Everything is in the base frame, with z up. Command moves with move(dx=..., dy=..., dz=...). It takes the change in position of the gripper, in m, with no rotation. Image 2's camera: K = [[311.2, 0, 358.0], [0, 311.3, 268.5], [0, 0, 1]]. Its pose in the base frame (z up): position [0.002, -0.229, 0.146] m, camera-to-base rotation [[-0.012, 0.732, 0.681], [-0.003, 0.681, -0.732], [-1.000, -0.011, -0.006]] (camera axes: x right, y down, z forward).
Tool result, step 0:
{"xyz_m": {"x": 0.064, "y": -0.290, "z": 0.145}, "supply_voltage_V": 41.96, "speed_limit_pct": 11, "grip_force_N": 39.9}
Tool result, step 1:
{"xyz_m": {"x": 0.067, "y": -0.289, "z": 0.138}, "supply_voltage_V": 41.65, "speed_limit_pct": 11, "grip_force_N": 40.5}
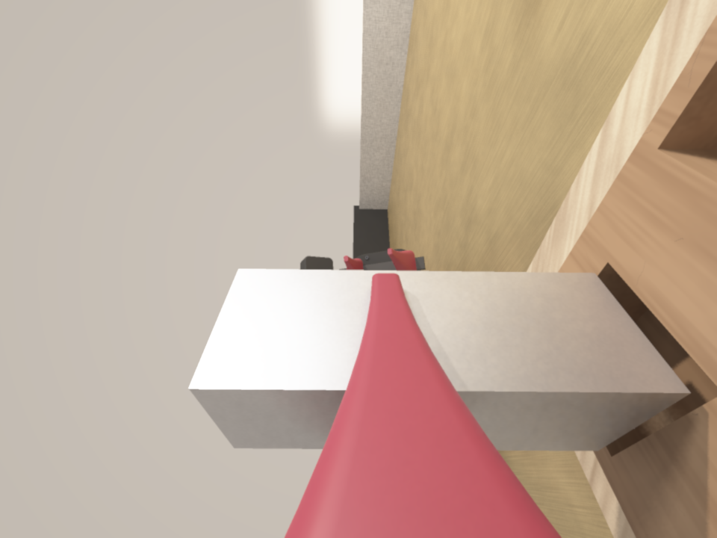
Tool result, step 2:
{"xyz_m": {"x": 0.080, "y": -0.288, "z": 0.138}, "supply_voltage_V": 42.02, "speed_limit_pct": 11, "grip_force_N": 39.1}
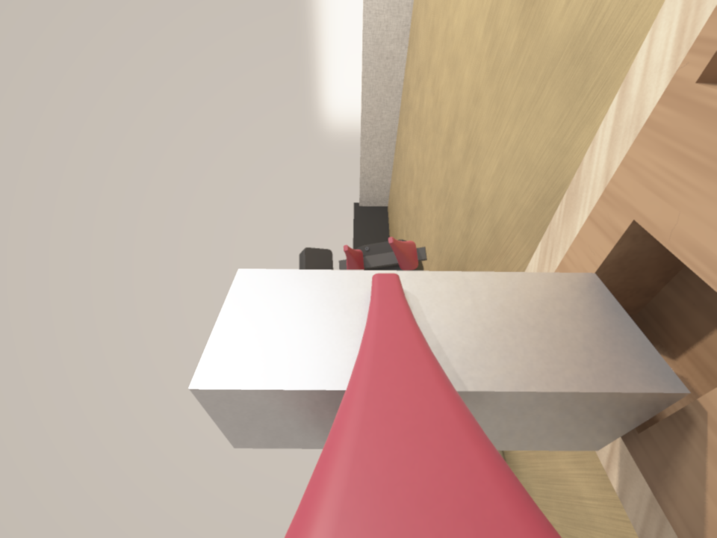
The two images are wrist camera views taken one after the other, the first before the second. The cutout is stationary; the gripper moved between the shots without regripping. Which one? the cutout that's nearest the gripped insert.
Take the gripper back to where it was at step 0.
move(dx=-0.016, dy=-0.002, dz=0.007)
